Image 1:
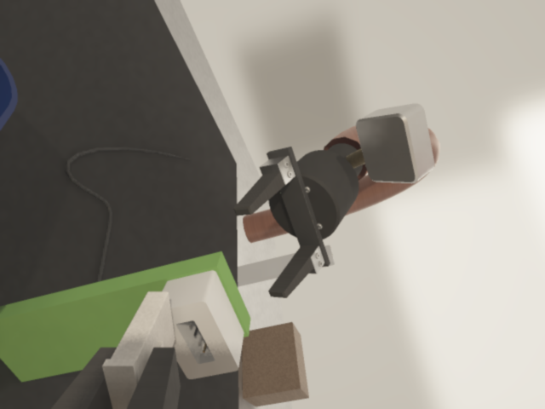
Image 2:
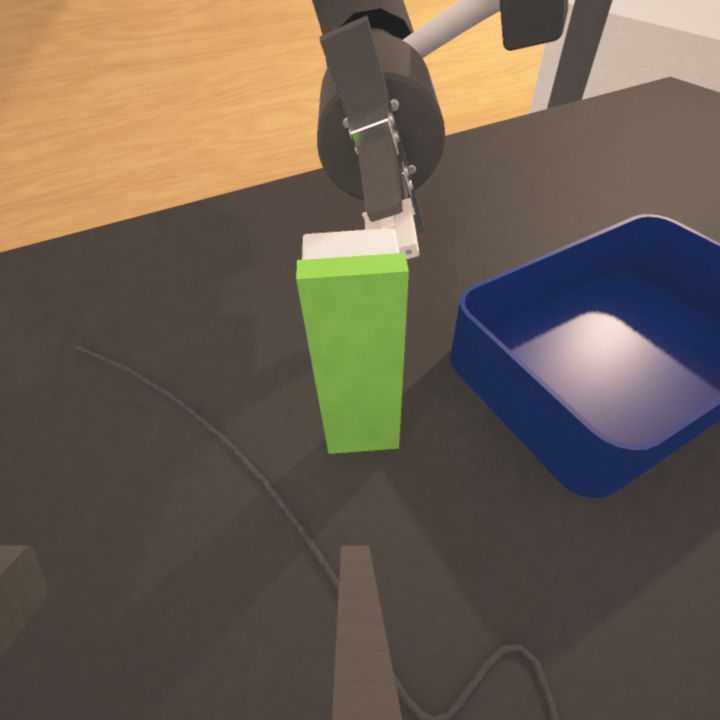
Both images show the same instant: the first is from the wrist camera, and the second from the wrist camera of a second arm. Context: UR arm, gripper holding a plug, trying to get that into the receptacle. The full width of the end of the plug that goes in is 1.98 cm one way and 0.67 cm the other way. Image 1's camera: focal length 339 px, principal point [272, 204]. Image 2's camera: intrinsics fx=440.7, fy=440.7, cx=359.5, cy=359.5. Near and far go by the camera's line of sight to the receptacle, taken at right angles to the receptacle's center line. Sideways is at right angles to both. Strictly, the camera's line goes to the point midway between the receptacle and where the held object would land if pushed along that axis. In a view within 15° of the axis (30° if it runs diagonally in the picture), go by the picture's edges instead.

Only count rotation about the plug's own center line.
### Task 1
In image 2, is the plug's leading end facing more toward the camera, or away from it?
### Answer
Toward
